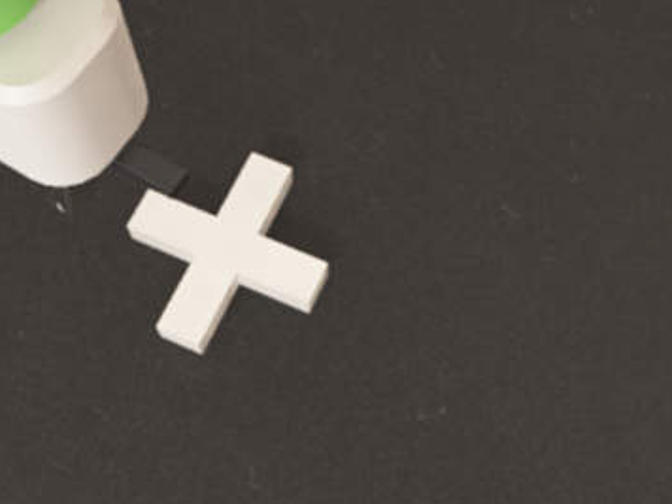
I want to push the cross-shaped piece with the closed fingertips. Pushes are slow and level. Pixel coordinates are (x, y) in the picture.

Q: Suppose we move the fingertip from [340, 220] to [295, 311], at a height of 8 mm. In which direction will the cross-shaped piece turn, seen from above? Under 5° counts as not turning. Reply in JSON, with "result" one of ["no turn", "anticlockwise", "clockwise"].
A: {"result": "clockwise"}
